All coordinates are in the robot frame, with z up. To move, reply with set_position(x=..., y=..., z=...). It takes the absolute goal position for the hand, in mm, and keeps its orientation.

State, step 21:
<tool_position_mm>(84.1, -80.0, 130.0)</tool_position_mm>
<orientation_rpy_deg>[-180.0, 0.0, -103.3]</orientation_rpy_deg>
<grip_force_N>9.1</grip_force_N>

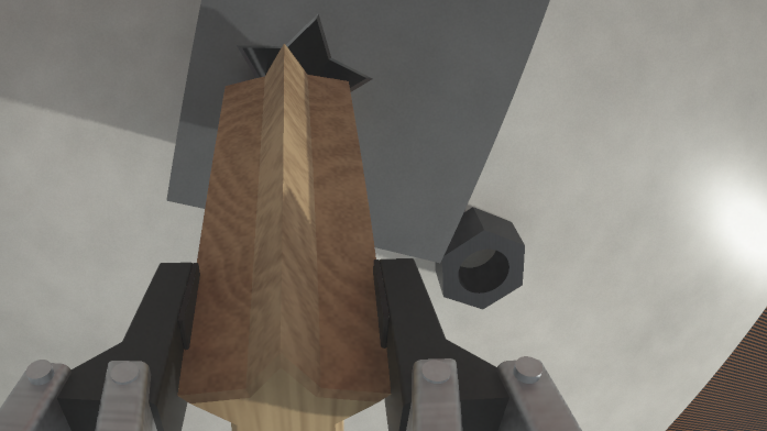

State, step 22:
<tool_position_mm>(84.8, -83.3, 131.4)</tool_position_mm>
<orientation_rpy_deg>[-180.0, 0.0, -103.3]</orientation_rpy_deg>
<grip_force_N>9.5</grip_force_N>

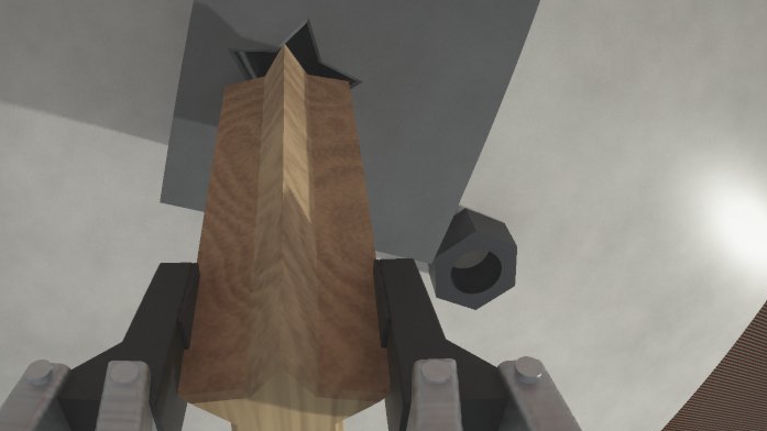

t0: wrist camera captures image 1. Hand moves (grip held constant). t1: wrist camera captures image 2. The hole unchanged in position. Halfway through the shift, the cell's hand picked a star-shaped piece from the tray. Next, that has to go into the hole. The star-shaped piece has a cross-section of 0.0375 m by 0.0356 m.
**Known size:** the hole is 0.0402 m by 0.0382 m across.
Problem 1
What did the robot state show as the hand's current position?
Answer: (84.8, -83.3, 131.4)
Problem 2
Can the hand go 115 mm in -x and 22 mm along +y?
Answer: set_position(x=-30.2, y=-61.3, z=131.4)
